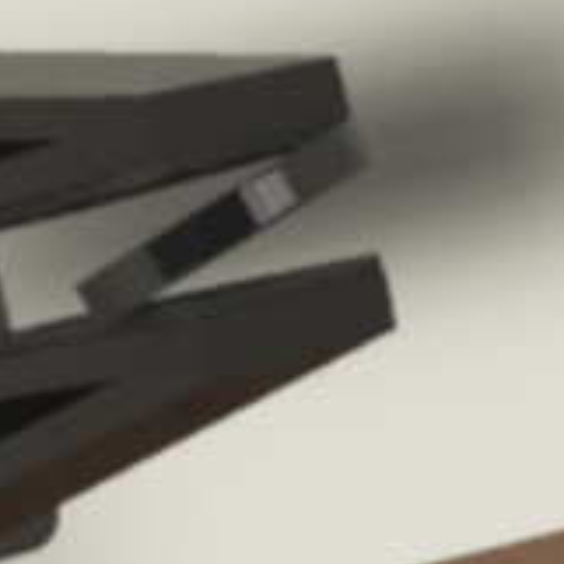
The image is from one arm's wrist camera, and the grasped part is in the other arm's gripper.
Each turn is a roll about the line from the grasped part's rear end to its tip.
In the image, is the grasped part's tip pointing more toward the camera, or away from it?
Toward
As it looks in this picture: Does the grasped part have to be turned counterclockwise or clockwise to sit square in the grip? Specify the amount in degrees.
Clockwise, 17°
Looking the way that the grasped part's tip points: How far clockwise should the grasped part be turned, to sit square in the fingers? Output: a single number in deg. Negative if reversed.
-17
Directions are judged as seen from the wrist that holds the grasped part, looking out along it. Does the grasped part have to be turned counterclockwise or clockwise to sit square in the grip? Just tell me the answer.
Counterclockwise
